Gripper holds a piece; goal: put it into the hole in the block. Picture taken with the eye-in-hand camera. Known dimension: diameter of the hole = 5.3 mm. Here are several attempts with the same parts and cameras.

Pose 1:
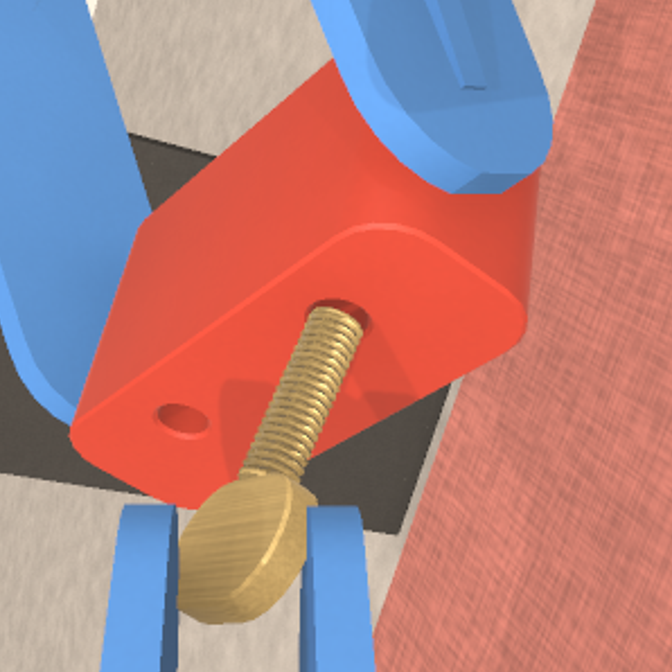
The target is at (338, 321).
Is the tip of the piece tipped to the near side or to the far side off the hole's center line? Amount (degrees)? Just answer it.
near side, 11°
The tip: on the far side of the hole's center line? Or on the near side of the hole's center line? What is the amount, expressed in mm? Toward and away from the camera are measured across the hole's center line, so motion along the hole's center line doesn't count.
near side, 1.2 mm

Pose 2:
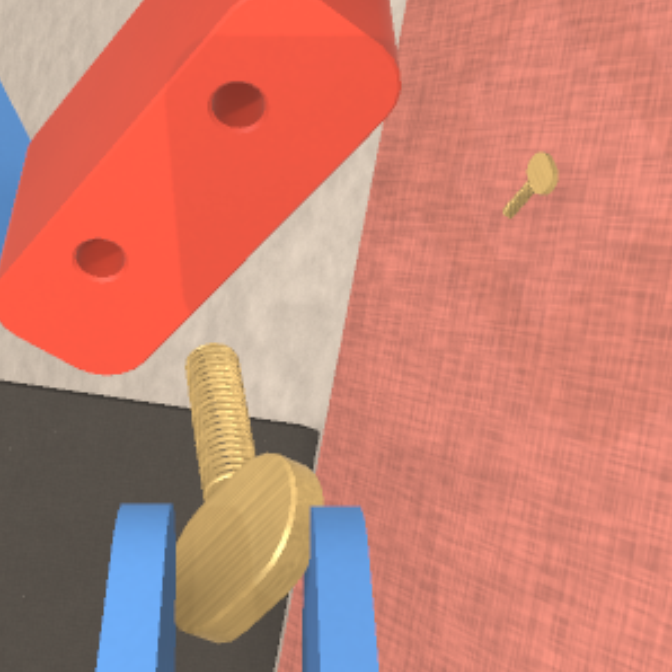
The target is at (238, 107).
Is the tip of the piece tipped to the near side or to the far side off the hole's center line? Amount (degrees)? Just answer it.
far side, 1°
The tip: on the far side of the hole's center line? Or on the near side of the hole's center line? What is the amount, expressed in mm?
far side, 11.6 mm
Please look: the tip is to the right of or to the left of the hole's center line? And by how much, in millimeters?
left, 1.6 mm

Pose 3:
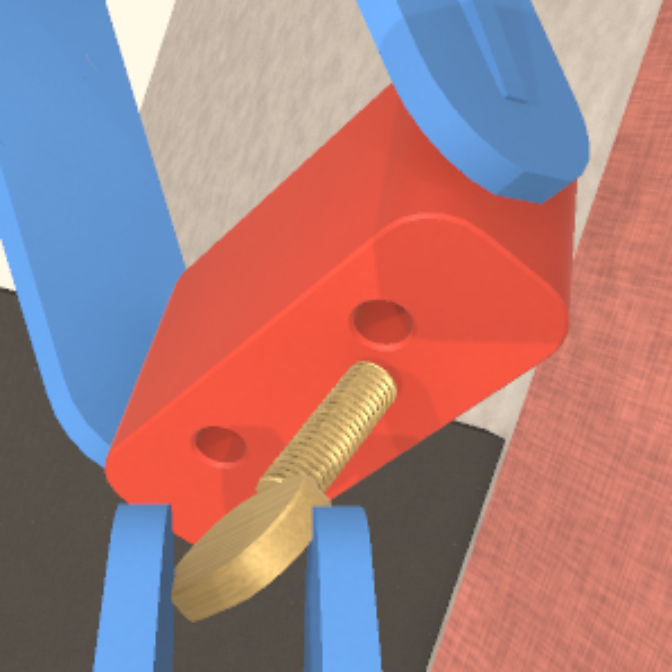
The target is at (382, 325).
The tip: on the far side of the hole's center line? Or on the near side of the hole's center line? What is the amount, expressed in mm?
far side, 4.3 mm

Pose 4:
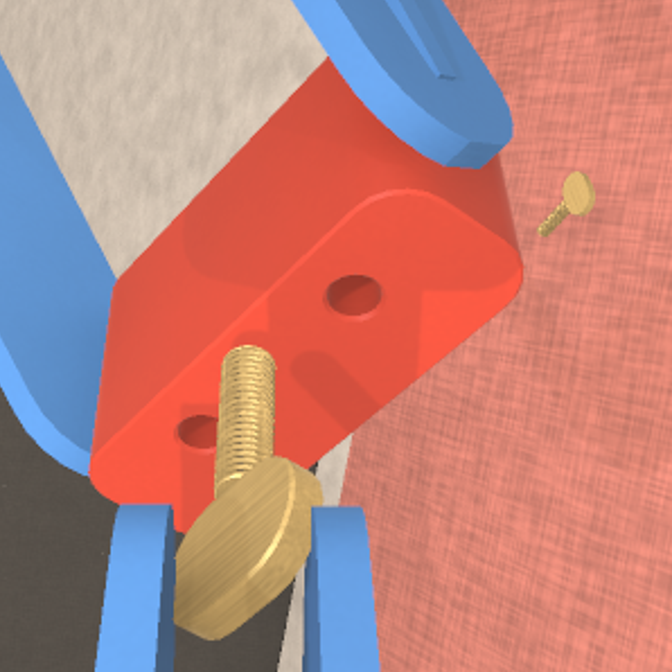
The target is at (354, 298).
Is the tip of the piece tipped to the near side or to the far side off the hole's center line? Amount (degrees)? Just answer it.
far side, 3°
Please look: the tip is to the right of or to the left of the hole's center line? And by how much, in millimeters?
left, 10.1 mm

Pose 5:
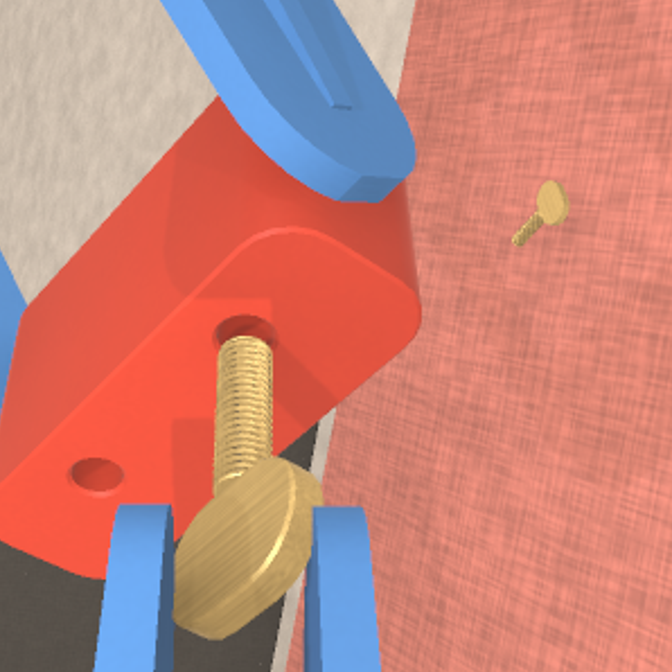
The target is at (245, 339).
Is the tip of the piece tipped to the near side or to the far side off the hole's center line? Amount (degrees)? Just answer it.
0°
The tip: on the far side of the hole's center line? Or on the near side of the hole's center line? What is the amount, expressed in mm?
0.0 mm
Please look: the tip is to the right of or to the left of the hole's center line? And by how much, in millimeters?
0.0 mm
